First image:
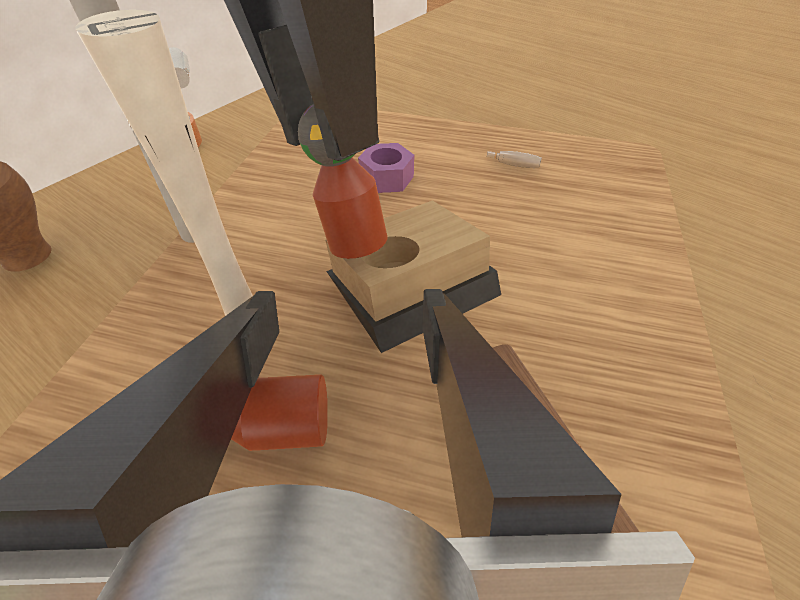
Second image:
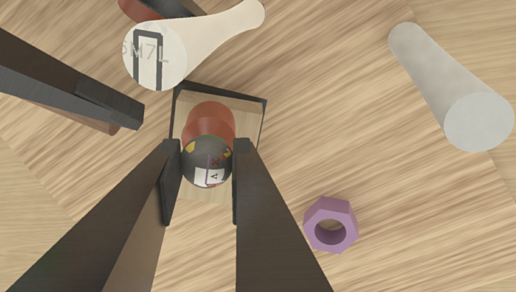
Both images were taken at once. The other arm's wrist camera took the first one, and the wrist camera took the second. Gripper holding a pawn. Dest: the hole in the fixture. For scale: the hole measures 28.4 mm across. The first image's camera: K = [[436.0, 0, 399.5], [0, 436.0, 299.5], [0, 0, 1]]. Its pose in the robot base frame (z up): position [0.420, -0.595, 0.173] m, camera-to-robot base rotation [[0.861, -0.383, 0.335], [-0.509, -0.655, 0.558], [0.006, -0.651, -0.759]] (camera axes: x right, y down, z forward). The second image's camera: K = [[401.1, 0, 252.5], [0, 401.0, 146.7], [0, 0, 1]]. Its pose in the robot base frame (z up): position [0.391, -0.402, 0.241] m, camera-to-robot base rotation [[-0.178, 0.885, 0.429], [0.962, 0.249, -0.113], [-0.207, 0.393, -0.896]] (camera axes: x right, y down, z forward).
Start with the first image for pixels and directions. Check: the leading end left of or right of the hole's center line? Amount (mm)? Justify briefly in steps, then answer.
Leading end at (358, 242), hole at (390, 251)
Gap along the axis ≈ 9.1 mm
Pushed straight in, it lands at (361, 259)
Its miss has a component of 29.3 px left
Scale that way ≈ 2.08 px/mm
Offset = 29.3 / 2.08 = 14.1 mm
So: 14.1 mm left
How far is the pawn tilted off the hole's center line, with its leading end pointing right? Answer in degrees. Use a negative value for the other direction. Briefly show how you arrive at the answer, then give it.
Leading end at (358, 242)
30 mm back along its center line: (342, 182)
If it were straight, that would be at (347, 182)
The difference has a component of 4.8 px left
At about 2.37 px/mm, that's 4.8 / 2.37 = 2.0 mm
Its rear end leans asin(2.0 / 30) = 4° that way, so its leading end points right
So: 4
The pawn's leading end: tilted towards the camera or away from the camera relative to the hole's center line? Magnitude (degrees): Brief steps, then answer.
Leading end at (358, 242)
30 mm back along its center line: (342, 182)
If it were straight, that would be at (347, 182)
The difference has a component of 0.7 px away from the camera
At about 0.95 px/mm, that's 0.7 / 0.95 = 0.7 mm
Its rear end leans asin(0.7 / 30) = 1° that way, so its leading end points towards the camera
So: 1° towards
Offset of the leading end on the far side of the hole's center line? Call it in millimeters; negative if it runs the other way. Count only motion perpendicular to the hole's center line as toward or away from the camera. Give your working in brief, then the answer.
The first image: leading end at (358, 242), hole at (390, 251)
The second image: leading end at (211, 123), hole at (204, 138)
Let g be the gap along the axis, d the offset away from the first image's camera, and s the offset to the right in the first image
s ≈ -14.1 mm
In the first image it looks 5.9 mm out along the axis: 0.85 g + 0.53 d + 0.02 s = 5.9
In the second image it looks 1.4 mm across the axis (right is positive): 0.96 d - 0.29 s = 1.4
Solving: g = 9.0 mm, d = -2.8 mm
So: -2.8
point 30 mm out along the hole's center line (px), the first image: (382, 194)
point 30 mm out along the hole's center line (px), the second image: (198, 161)
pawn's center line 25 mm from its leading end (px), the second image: (209, 140)
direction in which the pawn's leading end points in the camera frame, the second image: [-0.06, -0.40, 0.92]
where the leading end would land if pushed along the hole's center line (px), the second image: (212, 117)
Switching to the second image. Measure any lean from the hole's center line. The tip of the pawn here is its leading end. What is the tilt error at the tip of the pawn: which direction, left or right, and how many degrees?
Left, 3°
